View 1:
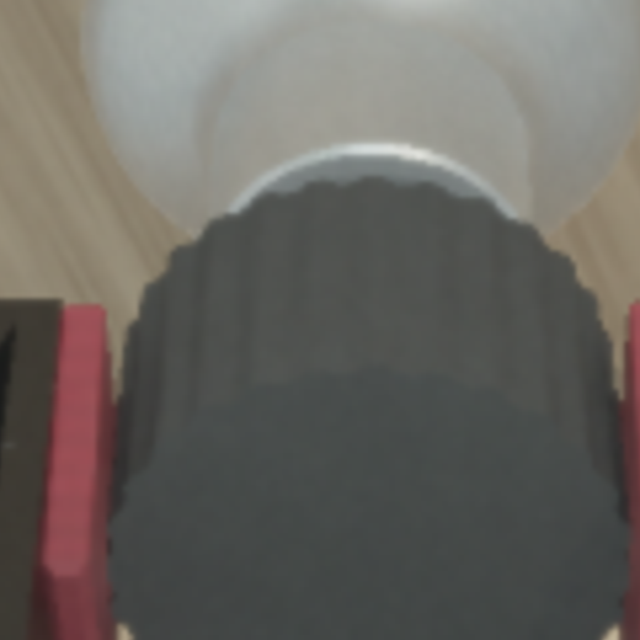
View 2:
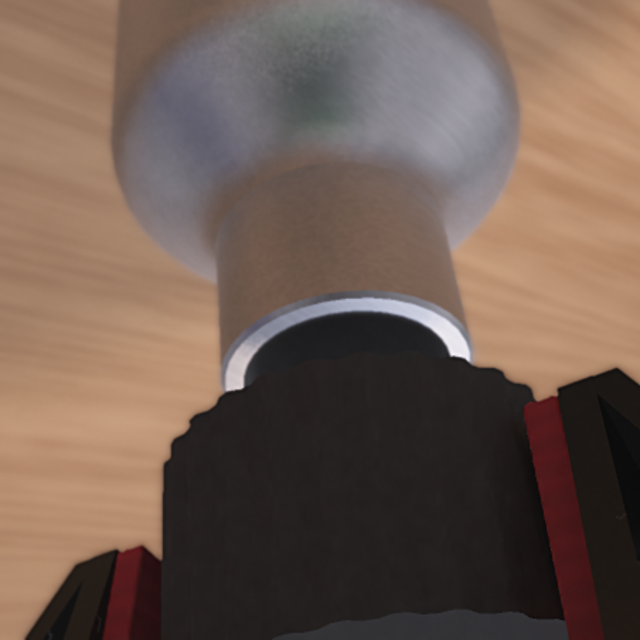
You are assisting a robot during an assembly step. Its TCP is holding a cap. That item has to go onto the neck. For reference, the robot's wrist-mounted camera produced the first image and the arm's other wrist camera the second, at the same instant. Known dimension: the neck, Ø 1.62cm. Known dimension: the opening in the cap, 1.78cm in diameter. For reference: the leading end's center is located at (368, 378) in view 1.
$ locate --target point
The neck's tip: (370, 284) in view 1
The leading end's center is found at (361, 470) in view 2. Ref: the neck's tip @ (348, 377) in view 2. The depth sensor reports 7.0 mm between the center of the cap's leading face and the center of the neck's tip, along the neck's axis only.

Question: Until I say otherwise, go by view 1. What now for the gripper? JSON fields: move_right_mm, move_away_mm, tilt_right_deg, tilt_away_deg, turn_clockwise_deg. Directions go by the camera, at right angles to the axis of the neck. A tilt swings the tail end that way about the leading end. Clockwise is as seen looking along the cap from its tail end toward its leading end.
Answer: {"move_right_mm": 0.1, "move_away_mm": -0.3, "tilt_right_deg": 0, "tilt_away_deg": 0, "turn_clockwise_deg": 0}
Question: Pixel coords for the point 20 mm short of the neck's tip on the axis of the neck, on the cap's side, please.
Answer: (372, 559)
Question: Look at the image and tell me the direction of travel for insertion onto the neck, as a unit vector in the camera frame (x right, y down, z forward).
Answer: [-0.02, -0.64, 0.77]
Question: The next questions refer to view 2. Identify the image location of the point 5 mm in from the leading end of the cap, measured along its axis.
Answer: (371, 548)
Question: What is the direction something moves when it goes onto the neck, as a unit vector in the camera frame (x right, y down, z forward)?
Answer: [-0.09, -0.76, 0.64]
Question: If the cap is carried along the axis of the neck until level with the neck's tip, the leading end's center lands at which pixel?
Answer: (348, 374)
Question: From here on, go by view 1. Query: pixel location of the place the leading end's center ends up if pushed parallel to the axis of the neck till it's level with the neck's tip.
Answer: (367, 289)
